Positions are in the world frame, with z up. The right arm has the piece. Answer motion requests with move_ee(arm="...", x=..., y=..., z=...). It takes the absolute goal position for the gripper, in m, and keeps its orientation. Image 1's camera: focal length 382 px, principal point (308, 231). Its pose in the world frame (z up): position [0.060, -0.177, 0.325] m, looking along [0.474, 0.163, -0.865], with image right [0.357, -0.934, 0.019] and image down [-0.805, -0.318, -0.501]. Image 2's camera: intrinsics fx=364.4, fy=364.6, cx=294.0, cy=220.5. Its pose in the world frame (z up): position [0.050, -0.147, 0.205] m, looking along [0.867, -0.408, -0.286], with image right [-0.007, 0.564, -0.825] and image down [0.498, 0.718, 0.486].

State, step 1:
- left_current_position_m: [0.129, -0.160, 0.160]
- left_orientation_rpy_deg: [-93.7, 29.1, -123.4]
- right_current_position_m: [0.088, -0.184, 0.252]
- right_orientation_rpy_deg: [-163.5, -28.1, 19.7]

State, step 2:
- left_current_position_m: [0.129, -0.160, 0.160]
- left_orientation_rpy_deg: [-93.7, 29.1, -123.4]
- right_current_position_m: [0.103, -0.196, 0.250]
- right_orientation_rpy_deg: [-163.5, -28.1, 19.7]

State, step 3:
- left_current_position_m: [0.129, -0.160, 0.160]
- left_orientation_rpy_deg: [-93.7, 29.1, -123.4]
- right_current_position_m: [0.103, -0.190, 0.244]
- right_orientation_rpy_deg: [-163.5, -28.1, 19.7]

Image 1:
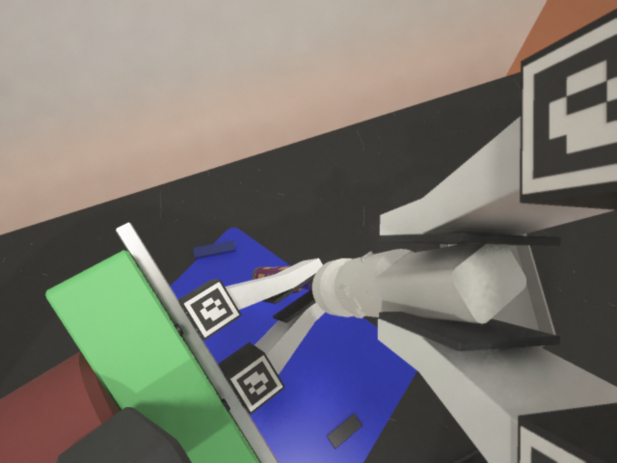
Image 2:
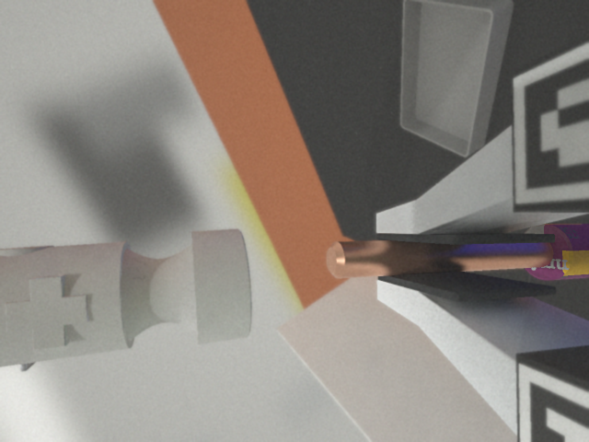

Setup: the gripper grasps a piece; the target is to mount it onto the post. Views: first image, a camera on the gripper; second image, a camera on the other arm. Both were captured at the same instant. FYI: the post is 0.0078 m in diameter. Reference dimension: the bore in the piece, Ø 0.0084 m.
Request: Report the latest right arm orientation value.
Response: [-163.5, -28.1, 19.7]

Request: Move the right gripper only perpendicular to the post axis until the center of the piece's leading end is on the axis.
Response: move_ee(arm="right", x=0.106, y=-0.195, z=0.243)
